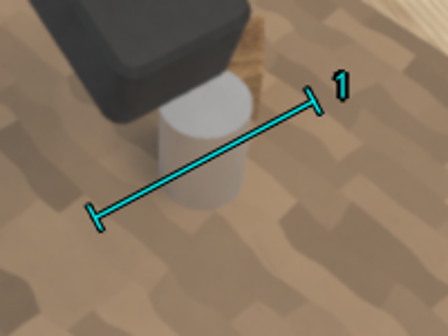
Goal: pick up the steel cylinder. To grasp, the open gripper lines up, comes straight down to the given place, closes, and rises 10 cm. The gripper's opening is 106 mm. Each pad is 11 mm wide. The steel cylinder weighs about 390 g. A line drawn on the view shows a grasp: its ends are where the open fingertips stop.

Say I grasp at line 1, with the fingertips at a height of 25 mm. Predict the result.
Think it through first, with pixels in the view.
Open fingertips: [95, 217] and [313, 101]
Way in: clear.
The fingers overlap it by 24 mm from their tips.
Width at the pads: 34 mm
Once gripped, the pads press on it about 10° from head-on.
Weight: about 390 g
Center of mass: [203, 139], 9 mm horizontally from the middle of where it's gripped
The pads can hold that.
Answer: It's held firmly, and lifts cleanly.
